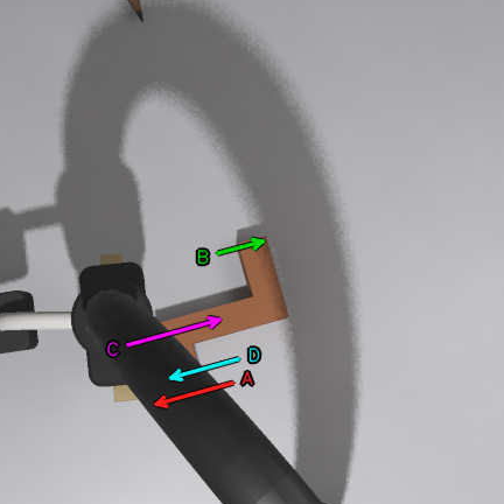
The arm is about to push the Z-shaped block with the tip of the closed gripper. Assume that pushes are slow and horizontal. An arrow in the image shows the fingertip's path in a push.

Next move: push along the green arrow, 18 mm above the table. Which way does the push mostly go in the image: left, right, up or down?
right

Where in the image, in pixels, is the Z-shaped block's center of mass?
(221, 320)

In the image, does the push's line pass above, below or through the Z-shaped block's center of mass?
Above it

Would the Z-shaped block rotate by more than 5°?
Yes.
